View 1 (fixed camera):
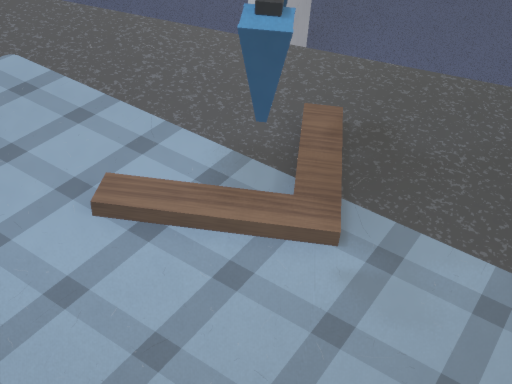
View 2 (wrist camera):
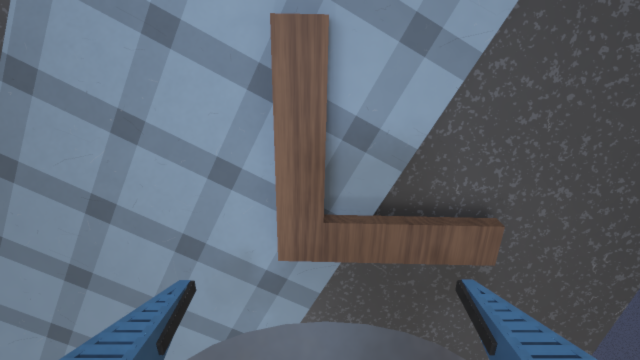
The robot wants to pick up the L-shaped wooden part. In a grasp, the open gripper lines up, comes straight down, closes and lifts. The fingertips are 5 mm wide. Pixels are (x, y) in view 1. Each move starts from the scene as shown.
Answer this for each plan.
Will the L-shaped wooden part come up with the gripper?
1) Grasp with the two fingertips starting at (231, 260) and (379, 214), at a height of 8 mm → No
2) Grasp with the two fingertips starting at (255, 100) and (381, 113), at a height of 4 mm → No
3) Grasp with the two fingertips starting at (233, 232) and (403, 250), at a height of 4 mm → No
